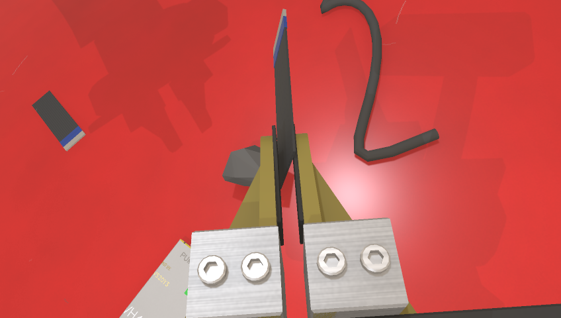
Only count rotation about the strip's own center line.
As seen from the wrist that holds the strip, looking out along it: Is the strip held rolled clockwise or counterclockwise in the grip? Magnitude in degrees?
clockwise, 15°
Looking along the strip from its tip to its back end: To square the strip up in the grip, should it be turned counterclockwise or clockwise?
clockwise
